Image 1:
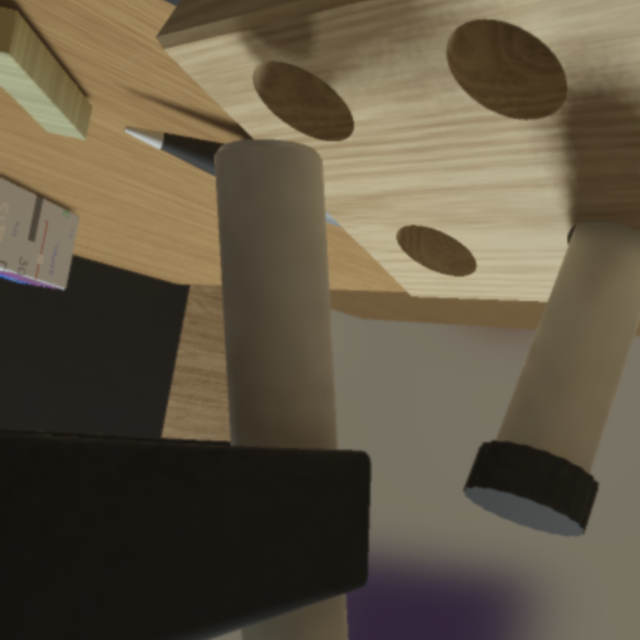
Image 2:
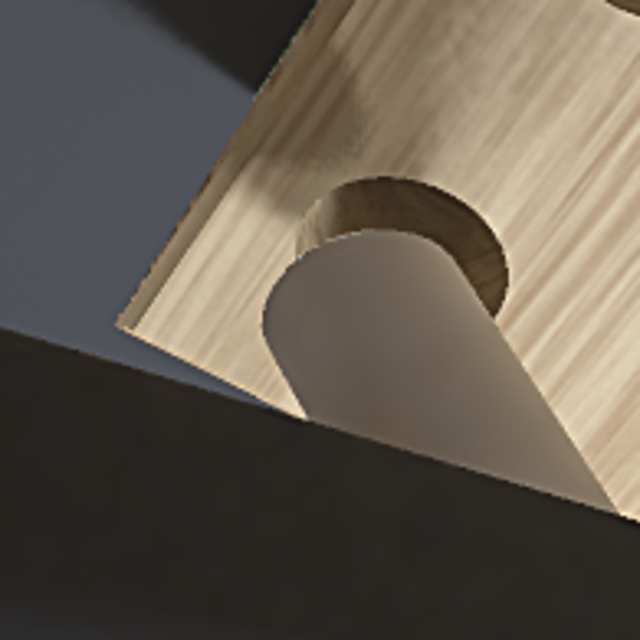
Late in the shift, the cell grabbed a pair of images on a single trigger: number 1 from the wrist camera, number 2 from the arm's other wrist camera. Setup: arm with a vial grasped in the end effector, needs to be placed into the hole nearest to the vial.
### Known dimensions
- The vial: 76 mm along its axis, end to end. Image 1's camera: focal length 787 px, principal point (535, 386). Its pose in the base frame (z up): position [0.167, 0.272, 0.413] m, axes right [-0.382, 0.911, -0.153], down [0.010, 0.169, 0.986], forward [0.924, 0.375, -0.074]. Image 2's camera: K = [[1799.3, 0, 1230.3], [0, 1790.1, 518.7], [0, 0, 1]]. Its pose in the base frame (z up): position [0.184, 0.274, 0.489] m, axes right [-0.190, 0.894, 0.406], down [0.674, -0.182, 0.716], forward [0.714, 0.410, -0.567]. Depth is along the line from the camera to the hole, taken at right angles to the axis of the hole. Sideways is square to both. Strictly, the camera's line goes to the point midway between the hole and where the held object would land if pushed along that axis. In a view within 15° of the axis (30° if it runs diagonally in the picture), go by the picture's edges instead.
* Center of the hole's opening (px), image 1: (303, 103)
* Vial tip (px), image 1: (269, 152)
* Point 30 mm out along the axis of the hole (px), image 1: (204, 279)
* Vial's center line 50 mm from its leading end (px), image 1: (289, 525)
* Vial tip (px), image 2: (360, 300)
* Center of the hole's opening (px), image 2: (403, 266)
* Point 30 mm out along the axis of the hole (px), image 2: (315, 491)
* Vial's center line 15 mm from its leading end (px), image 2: (444, 437)
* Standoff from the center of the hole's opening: 11 mm
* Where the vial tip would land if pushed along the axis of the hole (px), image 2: (391, 227)
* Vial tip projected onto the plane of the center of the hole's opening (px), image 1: (305, 89)

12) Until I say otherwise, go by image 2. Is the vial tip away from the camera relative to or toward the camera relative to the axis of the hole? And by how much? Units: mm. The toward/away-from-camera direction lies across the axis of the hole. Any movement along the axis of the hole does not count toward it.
Toward, 3 mm

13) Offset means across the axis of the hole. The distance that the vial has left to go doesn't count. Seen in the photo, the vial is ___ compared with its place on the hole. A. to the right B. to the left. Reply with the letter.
B

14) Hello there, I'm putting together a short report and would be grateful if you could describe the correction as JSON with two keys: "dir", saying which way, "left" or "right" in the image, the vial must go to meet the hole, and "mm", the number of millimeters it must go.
{"dir": "right", "mm": 2}

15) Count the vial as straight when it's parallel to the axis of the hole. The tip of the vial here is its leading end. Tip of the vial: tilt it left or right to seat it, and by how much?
Right by 32°

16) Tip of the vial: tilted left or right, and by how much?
Left by 32°

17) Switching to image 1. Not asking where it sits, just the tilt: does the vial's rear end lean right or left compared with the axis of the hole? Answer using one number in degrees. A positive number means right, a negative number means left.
30

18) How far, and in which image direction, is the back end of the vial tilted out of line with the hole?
30° to the right
